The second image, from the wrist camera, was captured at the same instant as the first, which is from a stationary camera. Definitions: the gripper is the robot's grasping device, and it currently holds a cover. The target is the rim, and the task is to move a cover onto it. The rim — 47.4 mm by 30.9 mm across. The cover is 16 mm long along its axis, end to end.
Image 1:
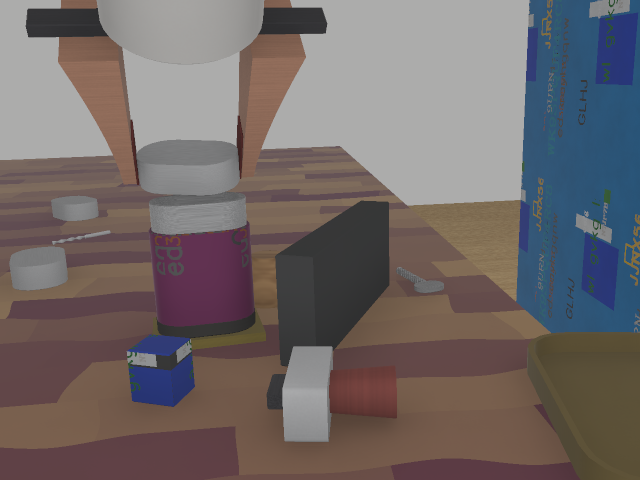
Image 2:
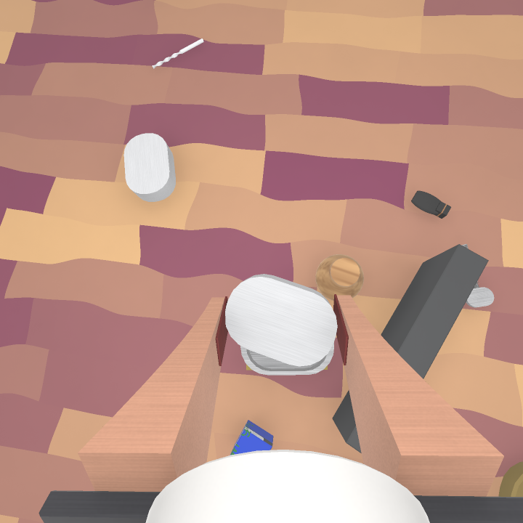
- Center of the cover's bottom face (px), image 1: (190, 181)
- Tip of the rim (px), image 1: (197, 198)
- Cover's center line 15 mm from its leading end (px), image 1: (187, 154)
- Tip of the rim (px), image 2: (286, 343)
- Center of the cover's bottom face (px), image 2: (281, 314)
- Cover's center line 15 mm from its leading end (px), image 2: (280, 321)
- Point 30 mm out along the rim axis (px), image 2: (287, 345)
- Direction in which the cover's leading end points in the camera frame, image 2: [0.10, -0.04, 0.99]
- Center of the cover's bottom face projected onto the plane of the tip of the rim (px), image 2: (281, 315)
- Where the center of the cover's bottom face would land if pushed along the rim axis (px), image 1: (191, 194)

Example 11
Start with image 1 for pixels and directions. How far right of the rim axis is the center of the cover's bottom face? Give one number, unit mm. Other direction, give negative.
-2.8

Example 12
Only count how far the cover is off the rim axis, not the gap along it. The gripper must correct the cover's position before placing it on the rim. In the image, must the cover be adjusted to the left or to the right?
To the right

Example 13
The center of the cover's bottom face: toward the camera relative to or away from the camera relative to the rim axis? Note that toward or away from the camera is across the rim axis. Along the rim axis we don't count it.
Away

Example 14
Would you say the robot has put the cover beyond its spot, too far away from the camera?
Yes

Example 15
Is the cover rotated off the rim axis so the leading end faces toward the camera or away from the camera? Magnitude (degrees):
Away, 14.3°

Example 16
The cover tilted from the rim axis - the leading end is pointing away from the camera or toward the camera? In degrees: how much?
Away, 14.3°

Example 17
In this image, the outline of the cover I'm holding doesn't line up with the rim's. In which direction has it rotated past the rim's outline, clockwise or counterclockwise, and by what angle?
Clockwise, 20.2°.

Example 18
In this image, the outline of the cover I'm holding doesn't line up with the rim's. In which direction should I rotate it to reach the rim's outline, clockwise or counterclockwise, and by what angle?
Counterclockwise, 20.2°.

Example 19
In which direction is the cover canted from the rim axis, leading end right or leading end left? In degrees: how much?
Right, 2.0°

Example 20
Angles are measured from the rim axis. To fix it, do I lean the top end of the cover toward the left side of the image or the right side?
Right side

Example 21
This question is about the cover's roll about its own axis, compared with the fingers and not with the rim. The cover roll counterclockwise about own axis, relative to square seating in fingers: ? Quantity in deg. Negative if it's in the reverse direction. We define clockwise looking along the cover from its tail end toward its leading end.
-19.8

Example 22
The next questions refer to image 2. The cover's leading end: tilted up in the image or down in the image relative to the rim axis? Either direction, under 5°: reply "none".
Up

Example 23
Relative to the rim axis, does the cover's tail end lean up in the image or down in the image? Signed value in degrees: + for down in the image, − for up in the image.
14.3

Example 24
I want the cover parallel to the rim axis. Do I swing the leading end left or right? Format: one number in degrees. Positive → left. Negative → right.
2.4
